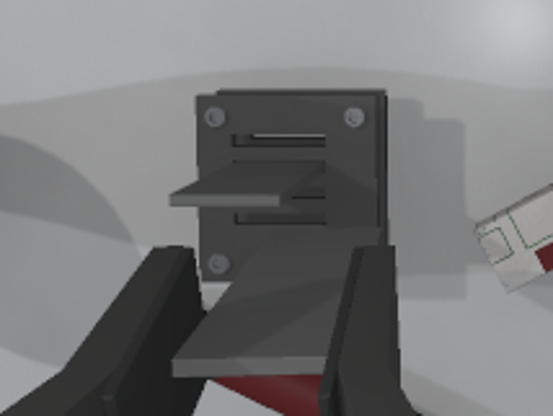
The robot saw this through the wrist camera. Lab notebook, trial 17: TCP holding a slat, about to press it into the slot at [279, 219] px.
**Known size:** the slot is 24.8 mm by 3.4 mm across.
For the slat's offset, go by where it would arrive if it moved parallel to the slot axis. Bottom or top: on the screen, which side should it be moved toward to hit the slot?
bottom
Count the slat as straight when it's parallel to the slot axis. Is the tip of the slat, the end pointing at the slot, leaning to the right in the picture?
No
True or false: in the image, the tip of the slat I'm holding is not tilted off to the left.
False
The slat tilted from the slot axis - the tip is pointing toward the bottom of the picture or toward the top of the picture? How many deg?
1° up
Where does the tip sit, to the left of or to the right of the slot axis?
Right
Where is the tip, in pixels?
(328, 233)
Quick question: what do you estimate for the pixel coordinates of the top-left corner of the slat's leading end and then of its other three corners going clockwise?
(273, 228), (382, 227), (382, 238), (273, 240)
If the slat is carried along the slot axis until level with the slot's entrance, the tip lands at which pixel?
(358, 199)
